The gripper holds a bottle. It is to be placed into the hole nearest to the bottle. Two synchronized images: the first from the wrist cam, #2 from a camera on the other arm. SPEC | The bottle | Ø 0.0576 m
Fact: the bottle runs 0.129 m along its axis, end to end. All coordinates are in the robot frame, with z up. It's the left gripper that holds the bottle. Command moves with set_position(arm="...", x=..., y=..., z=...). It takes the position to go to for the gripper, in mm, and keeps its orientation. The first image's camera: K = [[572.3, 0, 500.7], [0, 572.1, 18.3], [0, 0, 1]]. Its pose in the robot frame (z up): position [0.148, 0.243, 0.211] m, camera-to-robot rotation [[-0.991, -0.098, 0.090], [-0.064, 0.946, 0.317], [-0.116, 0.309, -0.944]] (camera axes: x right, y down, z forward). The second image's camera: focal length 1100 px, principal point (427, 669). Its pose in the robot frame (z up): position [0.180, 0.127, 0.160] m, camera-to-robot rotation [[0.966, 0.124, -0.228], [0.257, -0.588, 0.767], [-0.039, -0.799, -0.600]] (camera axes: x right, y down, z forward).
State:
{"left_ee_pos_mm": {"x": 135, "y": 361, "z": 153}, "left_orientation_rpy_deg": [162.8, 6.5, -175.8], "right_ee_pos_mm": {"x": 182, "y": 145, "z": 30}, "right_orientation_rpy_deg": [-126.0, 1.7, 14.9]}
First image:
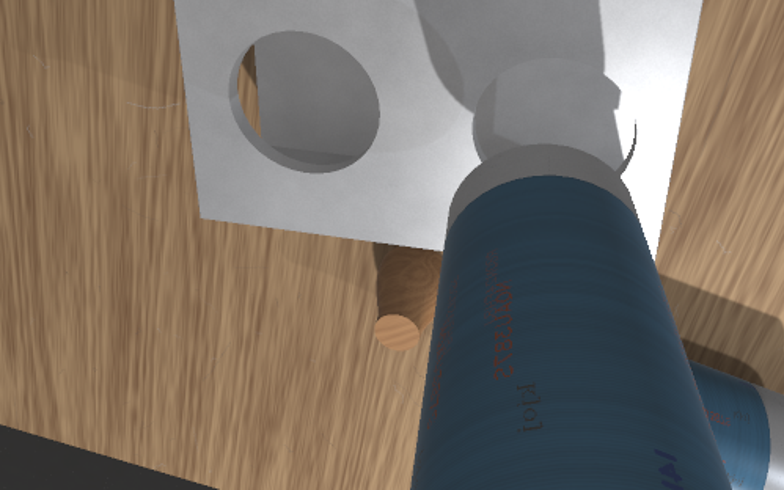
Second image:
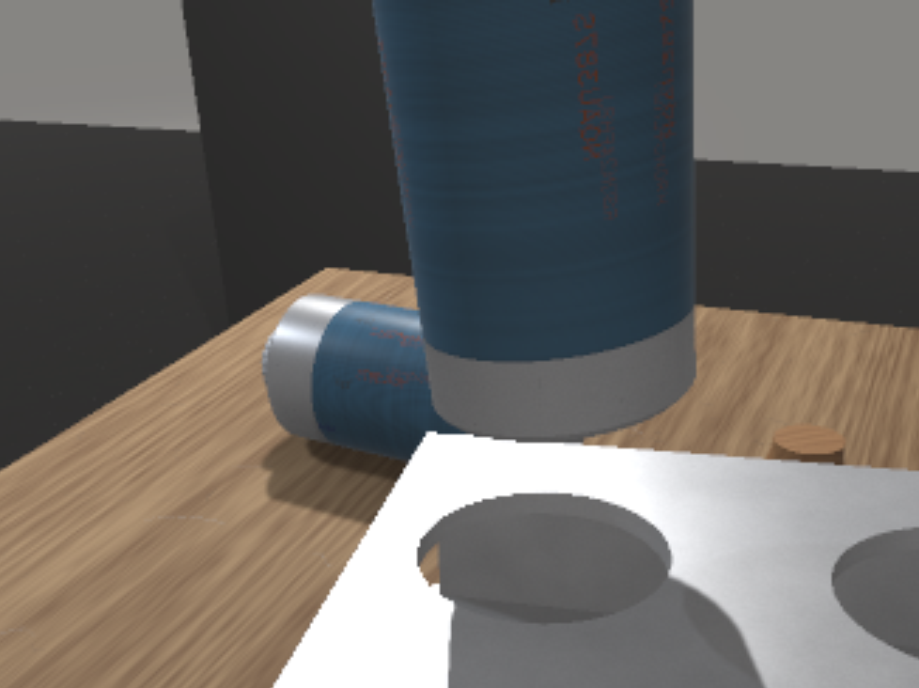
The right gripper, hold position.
set_position(arm="right", x=182, y=145, z=30)
